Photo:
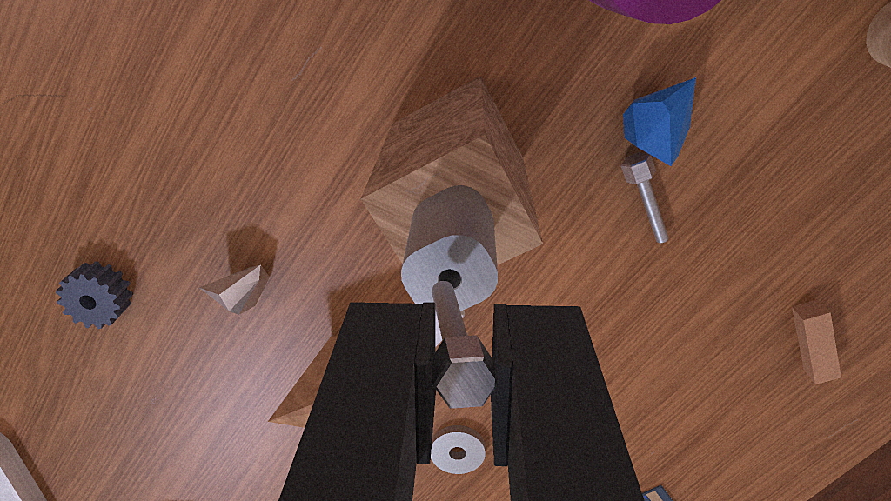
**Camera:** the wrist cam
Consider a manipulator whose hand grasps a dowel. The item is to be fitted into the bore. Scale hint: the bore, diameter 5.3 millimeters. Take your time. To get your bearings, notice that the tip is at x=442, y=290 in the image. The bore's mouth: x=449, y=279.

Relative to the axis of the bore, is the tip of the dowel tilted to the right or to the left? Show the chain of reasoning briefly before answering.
Tip at x=442, y=290
30 mm back along its center line: x=460, y=360
If it were straight, that would be at x=436, y=370
The difference has a component of 23.8 px to the right
At about 5.39 px/mm, that's 23.8 / 5.39 = 4.4 mm
Its back end leans asin(4.4 / 30) = 8° that way, so its tip points to the left
Answer: Left
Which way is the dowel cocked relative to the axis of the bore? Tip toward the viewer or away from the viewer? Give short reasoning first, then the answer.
Tip at x=442, y=290
30 mm back along its center line: x=460, y=360
If it were straight, that would be at x=436, y=370
The difference has a component of 10.3 px toward the viewer
At about 4.4 px/mm, that's 10.3 / 4.4 = 2.3 mm
Its back end leans asin(2.3 / 30) = 4° that way, so its tip points away from the viewer
Answer: Away
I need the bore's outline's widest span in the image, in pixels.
22 px
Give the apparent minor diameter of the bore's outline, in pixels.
20 px
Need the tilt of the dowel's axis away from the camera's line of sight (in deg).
27°
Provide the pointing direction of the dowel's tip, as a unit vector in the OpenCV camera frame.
[-0.12, -0.38, 0.92]
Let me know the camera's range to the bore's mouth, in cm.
15.1 cm
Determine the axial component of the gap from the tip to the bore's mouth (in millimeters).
5.8 mm
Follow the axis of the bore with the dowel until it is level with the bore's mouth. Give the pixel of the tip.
x=443, y=277
